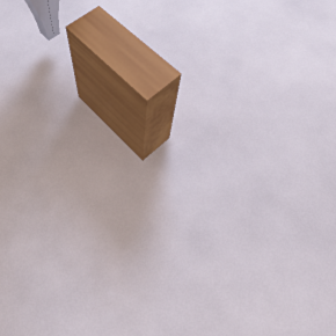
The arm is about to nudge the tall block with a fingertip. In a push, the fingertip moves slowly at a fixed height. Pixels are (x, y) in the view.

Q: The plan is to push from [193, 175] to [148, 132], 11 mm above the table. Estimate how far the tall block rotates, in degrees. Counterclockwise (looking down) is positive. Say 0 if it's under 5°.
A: 0
